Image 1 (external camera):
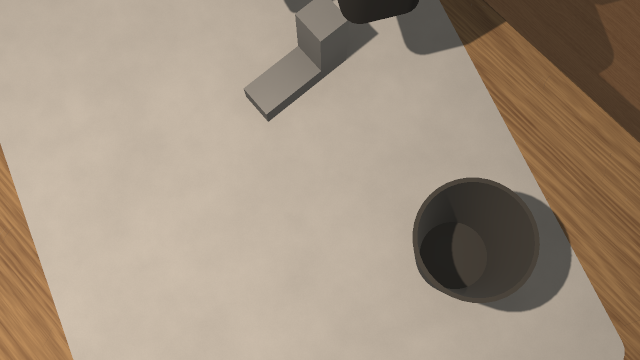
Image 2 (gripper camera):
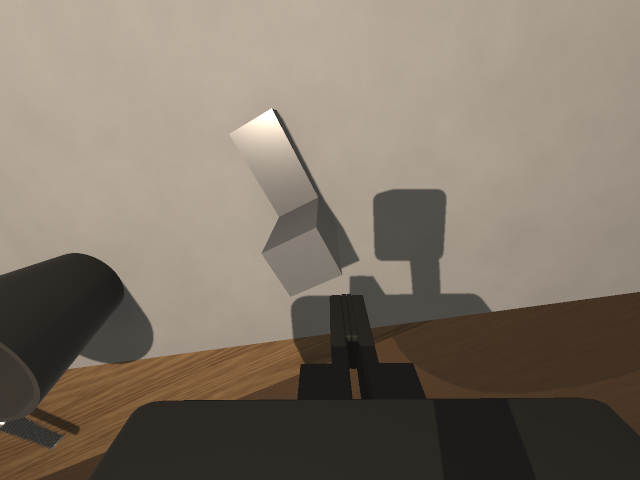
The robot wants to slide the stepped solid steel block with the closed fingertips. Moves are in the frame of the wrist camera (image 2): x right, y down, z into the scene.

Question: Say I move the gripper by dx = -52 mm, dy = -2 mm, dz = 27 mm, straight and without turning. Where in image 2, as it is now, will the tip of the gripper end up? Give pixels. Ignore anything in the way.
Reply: (258, 294)

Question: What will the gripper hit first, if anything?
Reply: Nothing

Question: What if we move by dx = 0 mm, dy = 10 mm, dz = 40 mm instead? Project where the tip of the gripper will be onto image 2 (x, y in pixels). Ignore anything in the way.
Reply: (339, 308)

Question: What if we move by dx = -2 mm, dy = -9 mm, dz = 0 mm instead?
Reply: (341, 290)

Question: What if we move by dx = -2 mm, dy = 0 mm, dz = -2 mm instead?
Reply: (342, 309)

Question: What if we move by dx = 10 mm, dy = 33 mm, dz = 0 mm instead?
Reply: (366, 372)

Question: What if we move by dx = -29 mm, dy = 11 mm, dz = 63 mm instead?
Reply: (298, 301)

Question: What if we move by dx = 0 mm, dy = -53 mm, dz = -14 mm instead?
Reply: (348, 200)

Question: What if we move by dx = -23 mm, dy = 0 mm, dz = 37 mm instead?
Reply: (305, 293)
